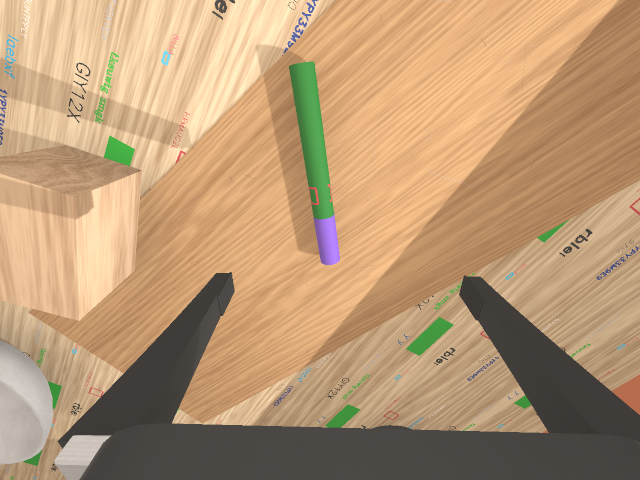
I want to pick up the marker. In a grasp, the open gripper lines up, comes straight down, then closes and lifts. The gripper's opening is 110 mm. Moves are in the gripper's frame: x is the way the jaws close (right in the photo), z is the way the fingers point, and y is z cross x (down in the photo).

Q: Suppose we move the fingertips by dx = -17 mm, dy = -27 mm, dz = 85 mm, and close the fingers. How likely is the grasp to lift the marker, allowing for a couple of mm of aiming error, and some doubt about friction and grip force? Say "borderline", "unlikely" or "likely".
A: borderline
